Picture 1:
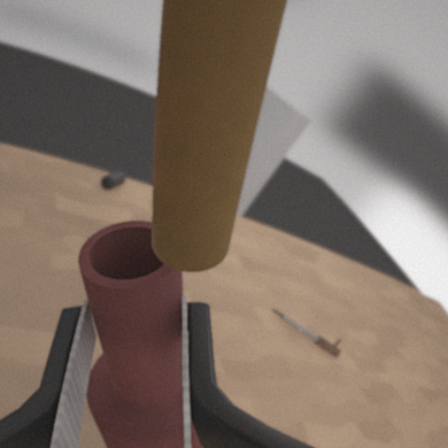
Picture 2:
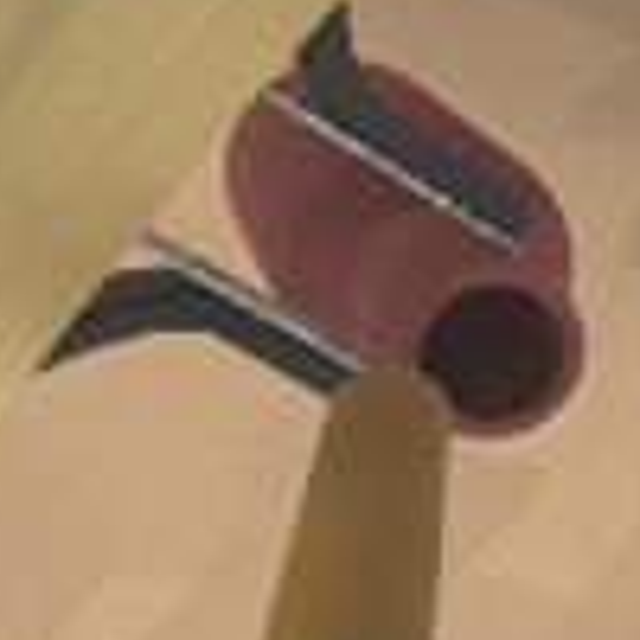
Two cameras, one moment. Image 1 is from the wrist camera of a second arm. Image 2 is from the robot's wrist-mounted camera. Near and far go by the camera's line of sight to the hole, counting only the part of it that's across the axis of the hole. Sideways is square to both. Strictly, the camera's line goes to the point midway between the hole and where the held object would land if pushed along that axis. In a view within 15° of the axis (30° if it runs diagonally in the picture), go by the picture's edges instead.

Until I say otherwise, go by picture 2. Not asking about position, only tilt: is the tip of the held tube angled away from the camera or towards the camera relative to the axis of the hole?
away
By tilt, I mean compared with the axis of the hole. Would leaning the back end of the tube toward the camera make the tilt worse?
Yes
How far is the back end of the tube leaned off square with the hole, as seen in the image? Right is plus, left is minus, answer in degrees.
-7.8°
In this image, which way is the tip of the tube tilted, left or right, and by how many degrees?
Right, 7.8 degrees
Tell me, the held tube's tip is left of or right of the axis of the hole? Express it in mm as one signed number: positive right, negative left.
-10.1
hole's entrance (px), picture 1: (129,251)
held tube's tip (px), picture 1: (190,241)
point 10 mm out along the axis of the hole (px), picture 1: (121,193)
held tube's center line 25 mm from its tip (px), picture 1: (214,60)
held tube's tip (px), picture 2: (388,424)
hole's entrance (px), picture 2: (493,353)
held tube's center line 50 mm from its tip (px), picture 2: (355,609)
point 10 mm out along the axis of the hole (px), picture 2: (515,380)
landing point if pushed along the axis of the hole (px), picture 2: (379,408)
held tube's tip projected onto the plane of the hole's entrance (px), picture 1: (191,272)
